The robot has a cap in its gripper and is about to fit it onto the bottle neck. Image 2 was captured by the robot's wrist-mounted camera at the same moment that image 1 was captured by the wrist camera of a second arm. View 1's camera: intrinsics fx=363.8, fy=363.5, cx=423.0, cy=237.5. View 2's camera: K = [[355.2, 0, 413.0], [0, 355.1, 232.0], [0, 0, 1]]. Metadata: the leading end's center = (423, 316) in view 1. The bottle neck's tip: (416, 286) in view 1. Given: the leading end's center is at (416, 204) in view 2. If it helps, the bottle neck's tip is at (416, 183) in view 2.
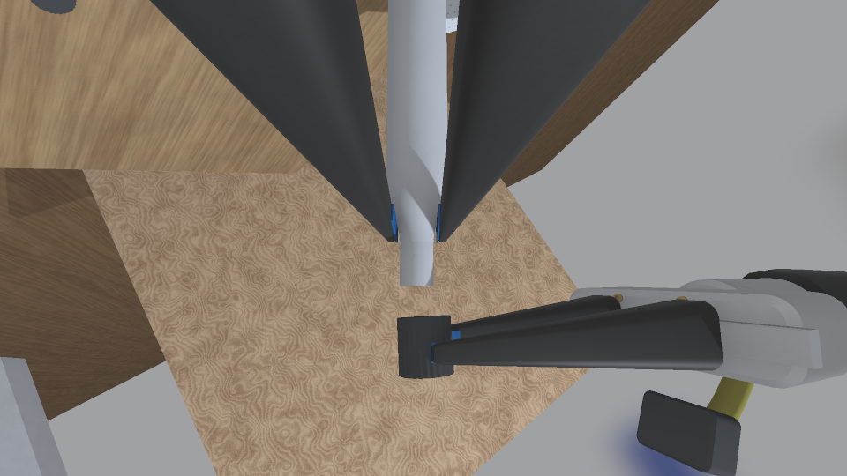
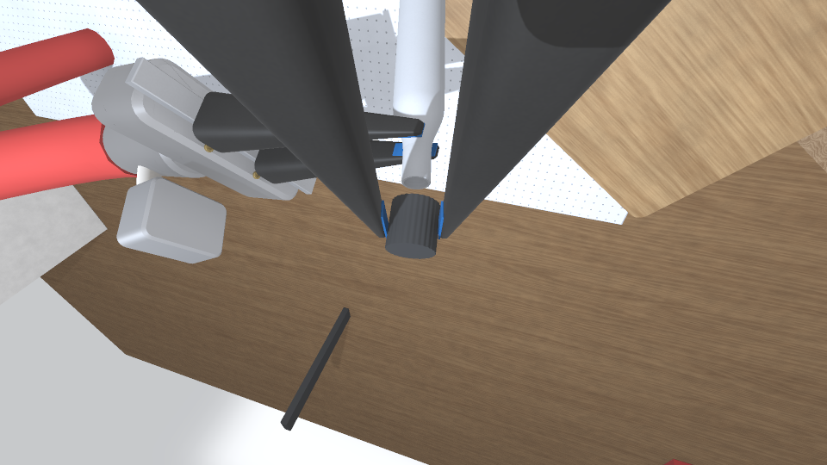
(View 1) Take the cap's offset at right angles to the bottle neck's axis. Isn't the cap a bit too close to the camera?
No

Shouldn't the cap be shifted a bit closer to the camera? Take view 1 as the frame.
Yes

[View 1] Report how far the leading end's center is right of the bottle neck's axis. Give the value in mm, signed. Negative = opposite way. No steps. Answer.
2.7

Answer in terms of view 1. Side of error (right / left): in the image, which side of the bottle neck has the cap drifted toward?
Right

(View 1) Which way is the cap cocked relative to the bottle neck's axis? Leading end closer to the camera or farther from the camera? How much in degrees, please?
farther, 4°

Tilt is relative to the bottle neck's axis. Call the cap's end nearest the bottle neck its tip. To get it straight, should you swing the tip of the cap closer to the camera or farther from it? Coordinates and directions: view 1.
closer

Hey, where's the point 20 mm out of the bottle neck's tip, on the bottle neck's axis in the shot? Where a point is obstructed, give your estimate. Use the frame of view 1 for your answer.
(416, 340)

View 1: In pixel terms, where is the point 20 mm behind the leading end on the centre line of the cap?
(426, 371)

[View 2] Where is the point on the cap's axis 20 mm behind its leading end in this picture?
(410, 249)

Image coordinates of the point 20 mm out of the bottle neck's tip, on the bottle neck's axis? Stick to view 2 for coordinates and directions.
(414, 226)

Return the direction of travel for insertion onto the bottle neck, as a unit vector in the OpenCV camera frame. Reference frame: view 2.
[0.03, -0.94, 0.33]

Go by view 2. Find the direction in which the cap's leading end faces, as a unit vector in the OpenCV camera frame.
[0.11, -0.93, 0.34]

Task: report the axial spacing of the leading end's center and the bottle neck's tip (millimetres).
11.5 mm

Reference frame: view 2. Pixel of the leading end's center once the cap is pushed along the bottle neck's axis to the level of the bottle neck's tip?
(417, 179)

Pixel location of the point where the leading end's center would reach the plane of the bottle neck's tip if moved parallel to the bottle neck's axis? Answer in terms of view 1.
(423, 286)
